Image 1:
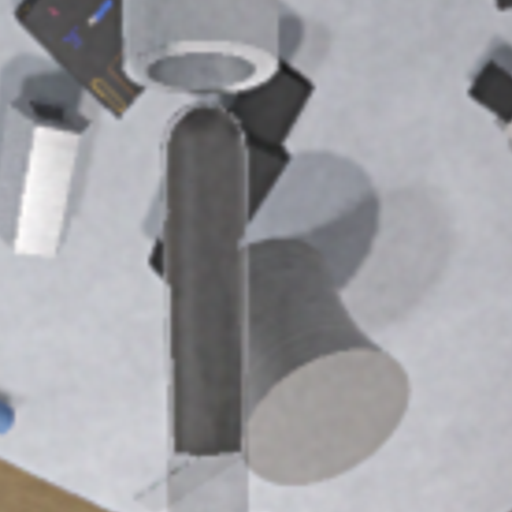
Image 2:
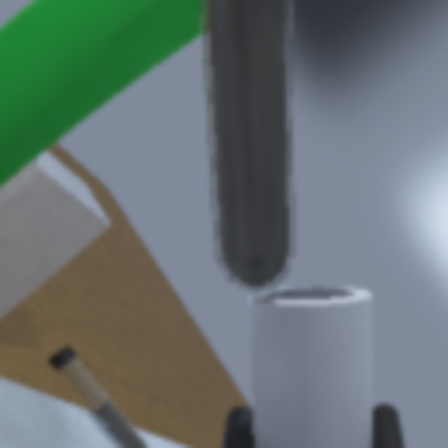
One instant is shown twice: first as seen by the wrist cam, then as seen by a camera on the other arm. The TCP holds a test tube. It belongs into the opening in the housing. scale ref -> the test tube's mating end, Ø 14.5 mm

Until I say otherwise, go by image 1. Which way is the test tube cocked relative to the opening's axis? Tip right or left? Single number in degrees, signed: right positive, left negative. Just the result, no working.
0
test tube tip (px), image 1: (202, 103)
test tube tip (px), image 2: (256, 289)
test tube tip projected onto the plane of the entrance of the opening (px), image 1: (201, 93)
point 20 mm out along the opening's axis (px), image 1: (202, 212)
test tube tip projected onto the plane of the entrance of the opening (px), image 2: (256, 298)
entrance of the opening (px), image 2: (310, 293)
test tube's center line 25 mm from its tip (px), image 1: (204, 262)
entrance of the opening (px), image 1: (200, 71)
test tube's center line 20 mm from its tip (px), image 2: (252, 173)
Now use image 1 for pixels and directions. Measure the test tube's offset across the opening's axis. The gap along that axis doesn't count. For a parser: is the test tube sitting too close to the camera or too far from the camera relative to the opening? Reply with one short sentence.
It is too far from the camera.
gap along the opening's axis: 1.5 mm
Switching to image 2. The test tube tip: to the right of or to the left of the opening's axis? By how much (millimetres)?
9.9 mm left
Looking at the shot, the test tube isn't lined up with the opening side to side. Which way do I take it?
Right
